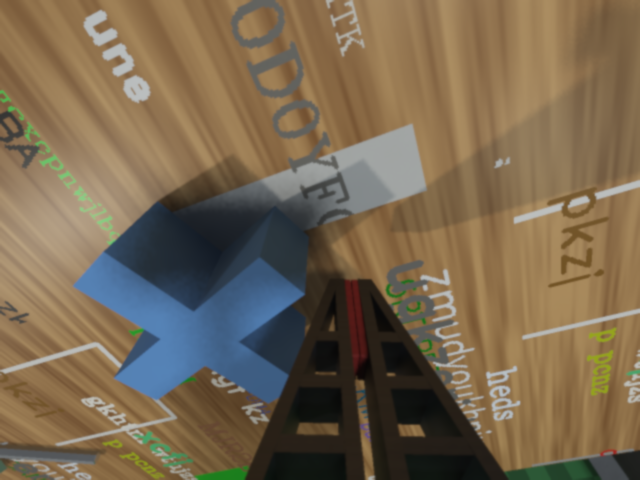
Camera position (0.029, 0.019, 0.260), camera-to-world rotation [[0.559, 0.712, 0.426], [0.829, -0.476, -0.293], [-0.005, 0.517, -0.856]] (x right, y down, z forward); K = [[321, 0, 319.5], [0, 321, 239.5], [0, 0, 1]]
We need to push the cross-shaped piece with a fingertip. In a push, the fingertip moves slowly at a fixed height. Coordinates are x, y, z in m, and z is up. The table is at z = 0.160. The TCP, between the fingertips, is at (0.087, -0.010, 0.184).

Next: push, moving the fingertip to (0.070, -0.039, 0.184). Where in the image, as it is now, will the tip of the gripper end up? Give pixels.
(240, 296)

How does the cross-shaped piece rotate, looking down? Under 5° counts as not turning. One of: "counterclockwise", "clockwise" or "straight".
counterclockwise
